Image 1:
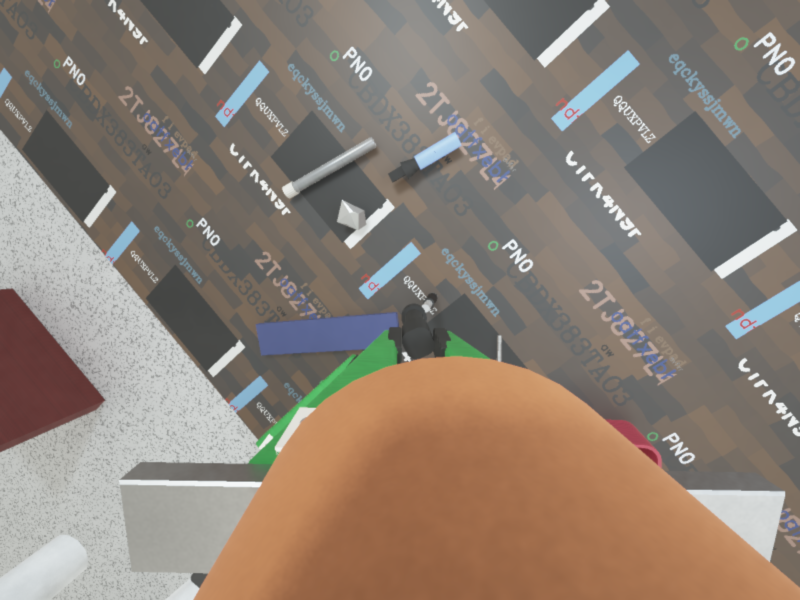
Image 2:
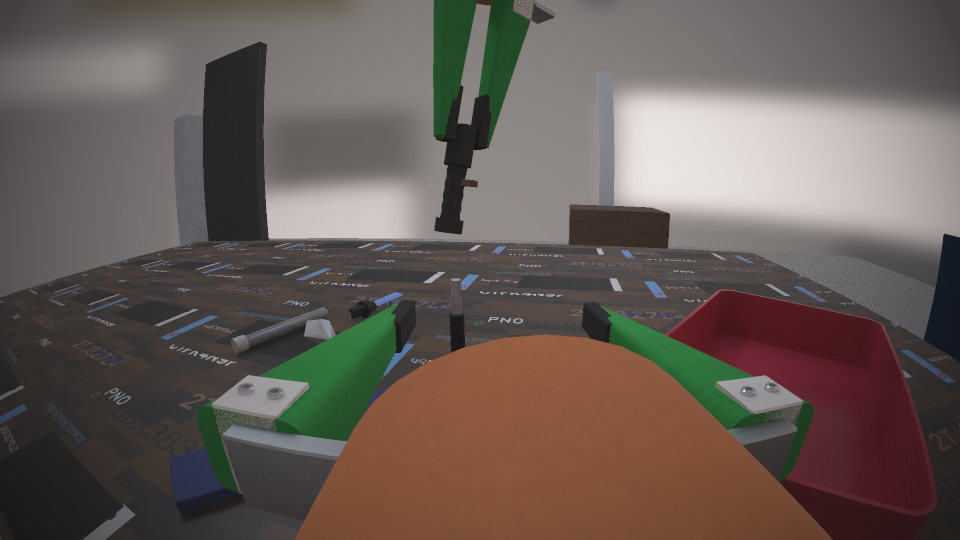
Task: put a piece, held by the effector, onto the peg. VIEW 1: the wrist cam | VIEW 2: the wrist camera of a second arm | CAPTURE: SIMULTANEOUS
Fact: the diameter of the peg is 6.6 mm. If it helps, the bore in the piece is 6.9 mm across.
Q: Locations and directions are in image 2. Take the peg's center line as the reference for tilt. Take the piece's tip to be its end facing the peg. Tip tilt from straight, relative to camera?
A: 6° toward the camera.
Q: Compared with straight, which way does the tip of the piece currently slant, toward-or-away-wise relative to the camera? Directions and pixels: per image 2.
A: Toward the camera
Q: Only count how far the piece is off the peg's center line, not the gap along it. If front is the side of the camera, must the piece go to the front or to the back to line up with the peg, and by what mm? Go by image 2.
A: To the back, 2 mm.
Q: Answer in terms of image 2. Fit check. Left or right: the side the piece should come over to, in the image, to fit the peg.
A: Right
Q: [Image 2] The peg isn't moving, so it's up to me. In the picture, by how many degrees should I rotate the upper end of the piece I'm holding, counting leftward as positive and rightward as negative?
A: 9°
